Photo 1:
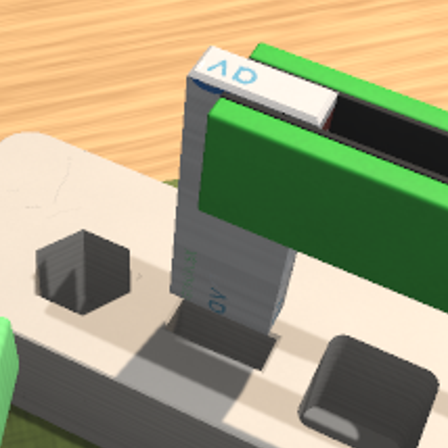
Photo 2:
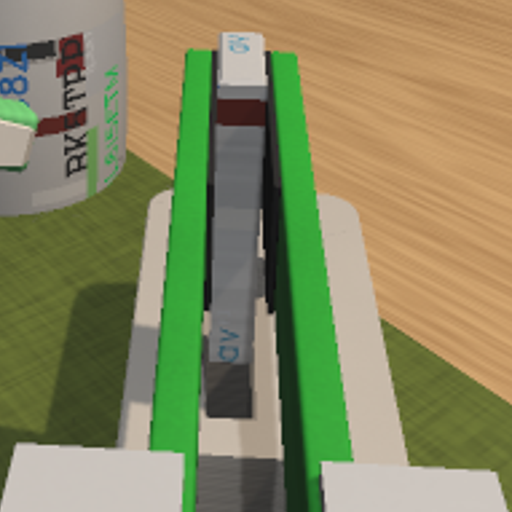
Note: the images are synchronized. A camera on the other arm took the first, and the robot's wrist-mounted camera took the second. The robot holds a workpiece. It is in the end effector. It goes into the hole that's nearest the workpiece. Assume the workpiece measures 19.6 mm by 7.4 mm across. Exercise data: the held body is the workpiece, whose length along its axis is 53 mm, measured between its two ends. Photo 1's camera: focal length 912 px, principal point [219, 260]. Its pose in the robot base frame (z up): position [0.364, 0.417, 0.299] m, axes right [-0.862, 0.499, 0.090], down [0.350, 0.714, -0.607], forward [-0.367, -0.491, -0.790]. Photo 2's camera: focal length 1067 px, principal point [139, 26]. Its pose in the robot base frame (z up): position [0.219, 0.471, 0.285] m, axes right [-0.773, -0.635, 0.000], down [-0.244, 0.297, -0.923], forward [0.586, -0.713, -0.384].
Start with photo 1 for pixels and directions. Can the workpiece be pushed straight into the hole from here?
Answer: Yes. It's lined up and straight, so push it straight in.
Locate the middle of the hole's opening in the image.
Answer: [221, 332]
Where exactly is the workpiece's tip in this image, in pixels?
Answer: [226, 301]
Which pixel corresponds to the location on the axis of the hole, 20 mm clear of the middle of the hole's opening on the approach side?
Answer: [232, 270]
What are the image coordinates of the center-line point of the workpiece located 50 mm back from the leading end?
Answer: [260, 98]
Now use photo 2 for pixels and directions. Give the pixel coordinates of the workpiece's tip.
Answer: [230, 328]
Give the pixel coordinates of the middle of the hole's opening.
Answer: [228, 375]
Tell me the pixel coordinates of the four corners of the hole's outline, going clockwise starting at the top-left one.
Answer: [207, 338], [250, 340], [252, 417], [205, 414]
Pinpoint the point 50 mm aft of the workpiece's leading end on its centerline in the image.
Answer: [240, 73]
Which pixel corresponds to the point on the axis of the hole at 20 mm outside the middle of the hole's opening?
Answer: [232, 284]
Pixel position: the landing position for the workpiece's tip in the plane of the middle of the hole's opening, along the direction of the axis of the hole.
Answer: [228, 375]
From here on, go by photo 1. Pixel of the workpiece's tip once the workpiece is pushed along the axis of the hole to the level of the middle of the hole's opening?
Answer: [221, 332]
